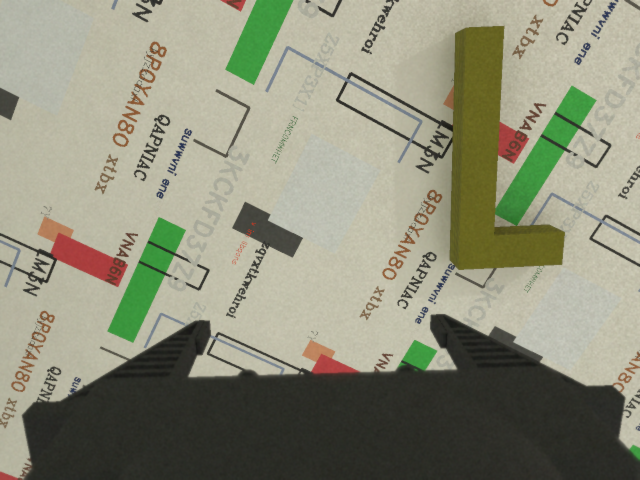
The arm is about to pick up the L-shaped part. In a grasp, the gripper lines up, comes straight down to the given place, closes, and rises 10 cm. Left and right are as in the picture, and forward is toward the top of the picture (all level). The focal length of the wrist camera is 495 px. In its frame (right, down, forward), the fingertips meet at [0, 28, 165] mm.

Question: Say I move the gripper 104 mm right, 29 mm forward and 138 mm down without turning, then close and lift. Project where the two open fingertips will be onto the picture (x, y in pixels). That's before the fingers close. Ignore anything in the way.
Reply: [428, 179] and [551, 177]

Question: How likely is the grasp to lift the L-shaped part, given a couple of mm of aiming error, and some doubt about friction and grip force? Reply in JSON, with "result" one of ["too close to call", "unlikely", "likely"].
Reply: {"result": "likely"}
